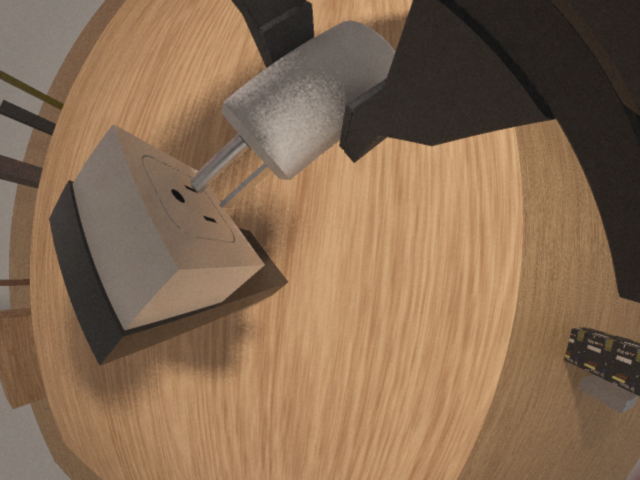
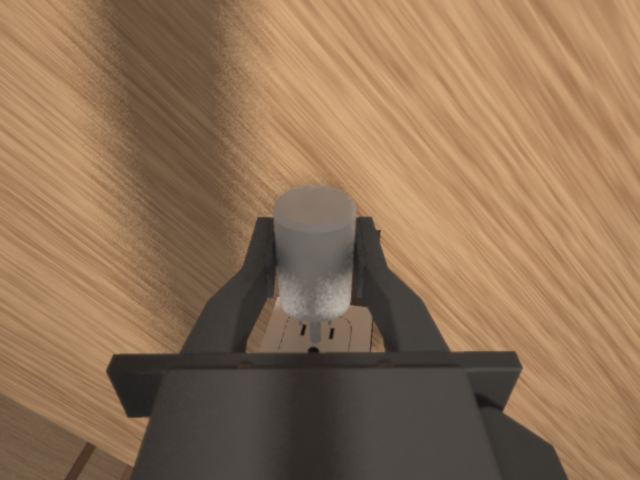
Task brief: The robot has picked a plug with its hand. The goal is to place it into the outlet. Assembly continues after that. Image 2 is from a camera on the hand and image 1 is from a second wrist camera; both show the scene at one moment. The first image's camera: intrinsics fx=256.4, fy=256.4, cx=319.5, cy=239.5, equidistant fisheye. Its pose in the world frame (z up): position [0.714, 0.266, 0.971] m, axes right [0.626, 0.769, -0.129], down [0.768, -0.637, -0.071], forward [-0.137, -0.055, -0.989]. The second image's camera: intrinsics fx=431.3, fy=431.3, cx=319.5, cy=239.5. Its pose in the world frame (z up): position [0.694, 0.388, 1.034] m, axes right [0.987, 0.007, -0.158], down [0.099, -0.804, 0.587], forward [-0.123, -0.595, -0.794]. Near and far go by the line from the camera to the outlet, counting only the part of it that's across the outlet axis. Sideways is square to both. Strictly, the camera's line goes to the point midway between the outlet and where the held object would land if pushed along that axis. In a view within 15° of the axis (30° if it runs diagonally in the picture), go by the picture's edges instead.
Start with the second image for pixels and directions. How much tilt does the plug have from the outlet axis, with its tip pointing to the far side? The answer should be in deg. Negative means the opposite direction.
0
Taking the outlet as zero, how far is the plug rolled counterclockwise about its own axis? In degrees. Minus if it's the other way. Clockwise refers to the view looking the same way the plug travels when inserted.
10
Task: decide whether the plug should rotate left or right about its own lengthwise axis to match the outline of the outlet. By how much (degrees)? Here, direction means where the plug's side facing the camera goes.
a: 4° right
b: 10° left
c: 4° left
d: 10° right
b
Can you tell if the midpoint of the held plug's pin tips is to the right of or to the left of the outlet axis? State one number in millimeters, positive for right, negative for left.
-0.1
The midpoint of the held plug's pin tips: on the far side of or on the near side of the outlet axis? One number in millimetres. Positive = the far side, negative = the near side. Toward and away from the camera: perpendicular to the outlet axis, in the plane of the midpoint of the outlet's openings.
2.3
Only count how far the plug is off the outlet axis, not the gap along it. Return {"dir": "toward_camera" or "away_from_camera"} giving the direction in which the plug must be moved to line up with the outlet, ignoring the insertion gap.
{"dir": "toward_camera"}
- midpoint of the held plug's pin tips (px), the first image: (205, 189)
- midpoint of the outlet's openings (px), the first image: (190, 200)
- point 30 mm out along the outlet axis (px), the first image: (270, 127)
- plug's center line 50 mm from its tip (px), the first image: (338, 80)
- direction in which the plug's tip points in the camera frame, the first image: [-0.77, 0.64, 0.06]
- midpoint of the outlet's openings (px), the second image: (315, 340)
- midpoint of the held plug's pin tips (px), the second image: (315, 329)
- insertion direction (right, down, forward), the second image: [-0.01, 0.80, 0.59]
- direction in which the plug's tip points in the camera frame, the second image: [0.00, 0.80, 0.60]
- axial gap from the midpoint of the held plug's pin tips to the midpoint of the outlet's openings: 4.7 mm
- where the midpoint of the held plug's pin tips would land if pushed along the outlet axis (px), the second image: (315, 336)
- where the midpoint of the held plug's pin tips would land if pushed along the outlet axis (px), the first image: (194, 200)
